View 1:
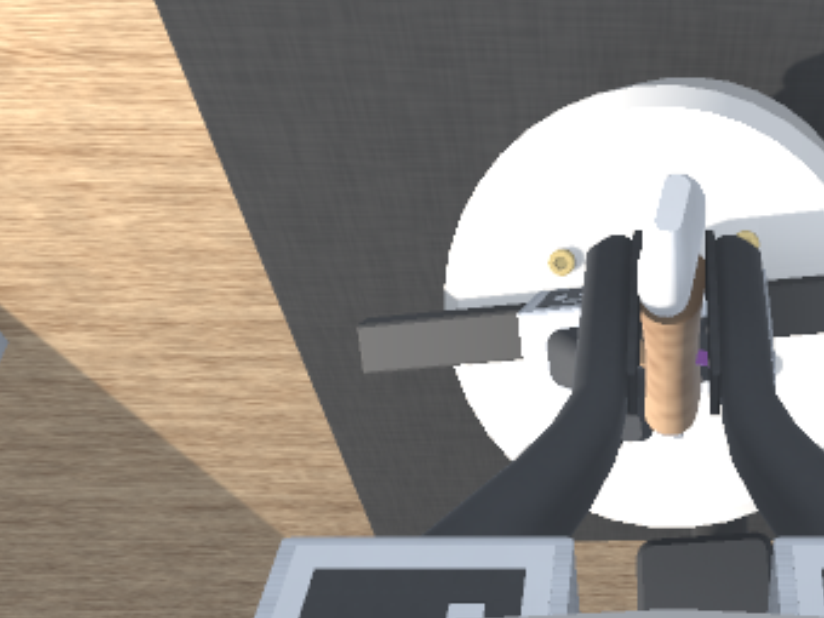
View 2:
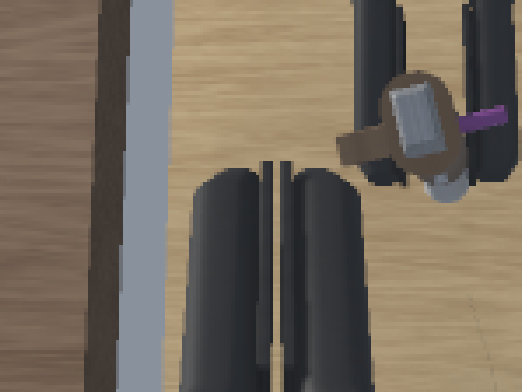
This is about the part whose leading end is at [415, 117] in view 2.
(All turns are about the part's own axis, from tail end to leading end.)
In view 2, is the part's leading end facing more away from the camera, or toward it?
toward
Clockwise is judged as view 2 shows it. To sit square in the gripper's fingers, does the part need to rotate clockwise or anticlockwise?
clockwise
